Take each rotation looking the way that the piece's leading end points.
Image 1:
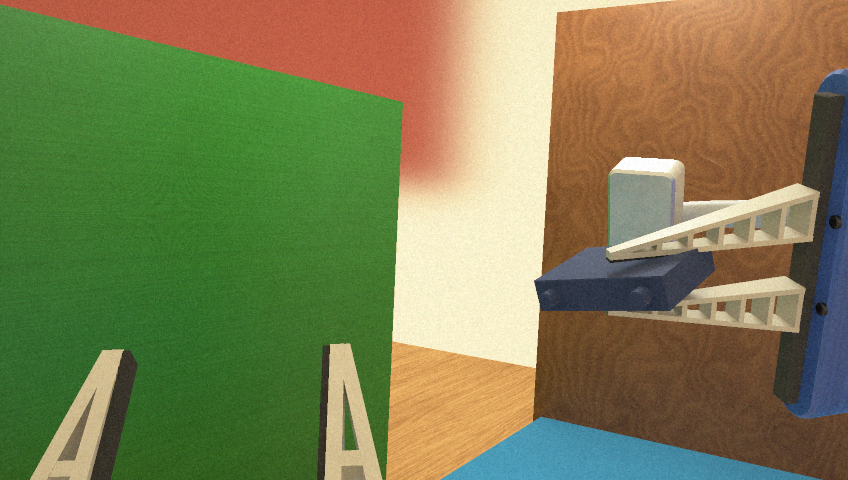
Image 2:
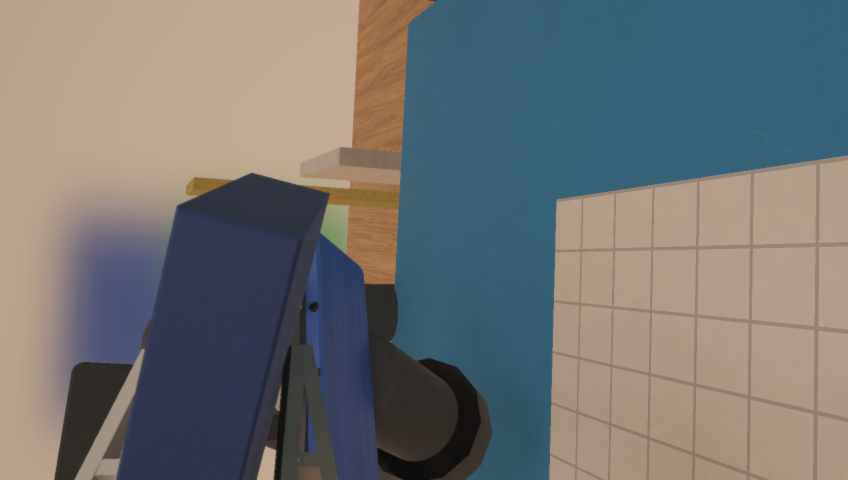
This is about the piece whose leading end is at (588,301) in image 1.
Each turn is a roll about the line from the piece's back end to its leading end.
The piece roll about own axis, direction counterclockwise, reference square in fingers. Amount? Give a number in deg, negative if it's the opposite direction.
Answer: -16
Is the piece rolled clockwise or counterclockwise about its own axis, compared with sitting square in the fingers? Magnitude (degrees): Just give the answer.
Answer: 16° clockwise
